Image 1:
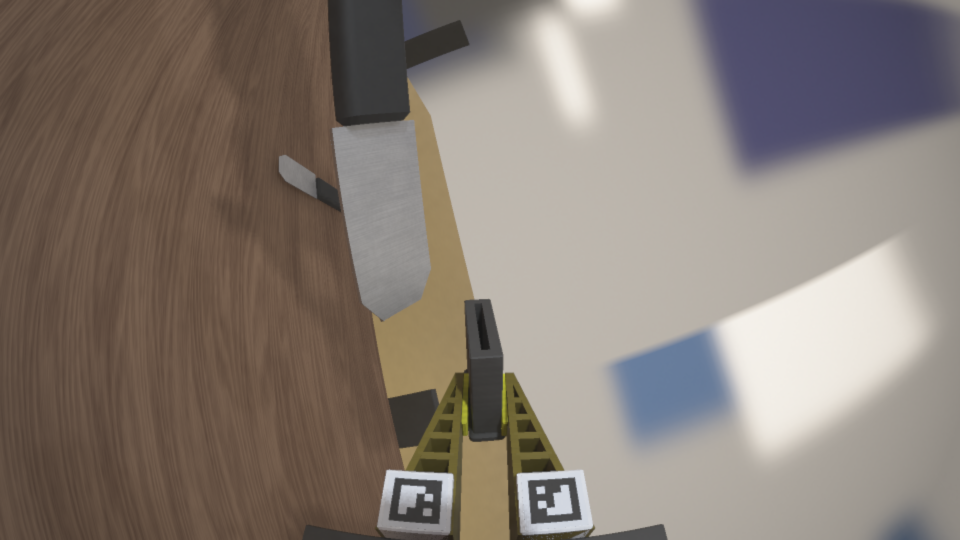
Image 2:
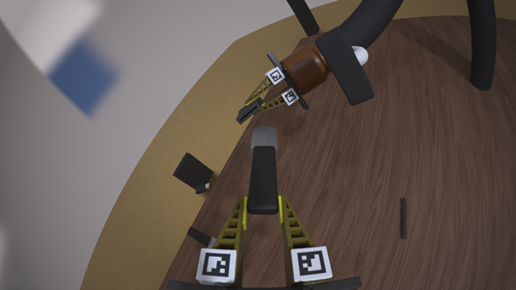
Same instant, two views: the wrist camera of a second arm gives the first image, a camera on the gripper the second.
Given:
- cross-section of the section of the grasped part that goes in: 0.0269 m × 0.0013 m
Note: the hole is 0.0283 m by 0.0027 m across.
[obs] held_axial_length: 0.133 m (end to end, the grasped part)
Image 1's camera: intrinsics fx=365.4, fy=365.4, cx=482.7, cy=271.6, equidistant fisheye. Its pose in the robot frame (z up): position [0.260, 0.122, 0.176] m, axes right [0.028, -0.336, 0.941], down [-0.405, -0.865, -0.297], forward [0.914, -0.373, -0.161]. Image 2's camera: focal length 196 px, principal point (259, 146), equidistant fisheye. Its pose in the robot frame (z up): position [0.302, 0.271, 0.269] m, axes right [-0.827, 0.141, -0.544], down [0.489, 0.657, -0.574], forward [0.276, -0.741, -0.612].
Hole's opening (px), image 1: (481, 324)
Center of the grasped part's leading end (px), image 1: (402, 309)
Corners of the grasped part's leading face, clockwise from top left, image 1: (382, 320), (419, 298), (420, 299), (383, 320)
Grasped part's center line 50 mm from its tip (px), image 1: (376, 133)
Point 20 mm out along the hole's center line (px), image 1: (480, 267)
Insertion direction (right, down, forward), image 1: [0.01, 0.91, 0.40]
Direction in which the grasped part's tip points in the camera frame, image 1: [0.07, 0.92, 0.38]
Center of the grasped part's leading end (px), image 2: (264, 126)
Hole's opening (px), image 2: (248, 113)
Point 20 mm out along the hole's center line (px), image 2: (246, 118)
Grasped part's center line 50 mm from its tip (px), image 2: (264, 147)
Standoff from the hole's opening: 0.0110 m
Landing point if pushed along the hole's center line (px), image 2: (265, 123)
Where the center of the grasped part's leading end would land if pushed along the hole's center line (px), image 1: (406, 340)
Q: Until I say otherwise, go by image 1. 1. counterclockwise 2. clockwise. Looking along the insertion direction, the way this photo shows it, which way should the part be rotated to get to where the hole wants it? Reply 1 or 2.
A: 1
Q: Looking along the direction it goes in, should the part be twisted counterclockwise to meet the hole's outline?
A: Yes.
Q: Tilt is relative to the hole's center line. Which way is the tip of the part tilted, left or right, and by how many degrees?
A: Right, 3 degrees
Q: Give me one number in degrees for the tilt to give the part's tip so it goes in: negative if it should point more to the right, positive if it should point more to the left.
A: +3°
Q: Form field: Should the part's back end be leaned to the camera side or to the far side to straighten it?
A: The back end should be leaned 2° to the camera side.
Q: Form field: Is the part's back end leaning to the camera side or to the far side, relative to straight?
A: The back end leans 2° to the far side.
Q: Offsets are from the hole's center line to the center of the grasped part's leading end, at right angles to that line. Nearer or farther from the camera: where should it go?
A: farther
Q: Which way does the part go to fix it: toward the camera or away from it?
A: Away from the camera, 6.2 mm.
